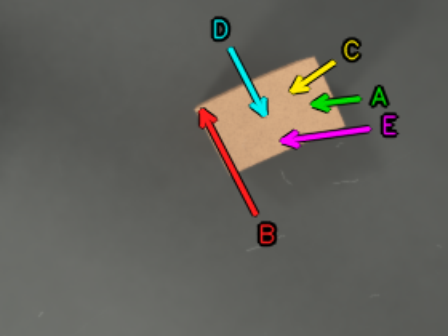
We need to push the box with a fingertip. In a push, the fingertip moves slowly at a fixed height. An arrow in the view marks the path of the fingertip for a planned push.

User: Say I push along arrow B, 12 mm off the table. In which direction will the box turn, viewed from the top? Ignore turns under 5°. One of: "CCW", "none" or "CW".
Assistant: CW
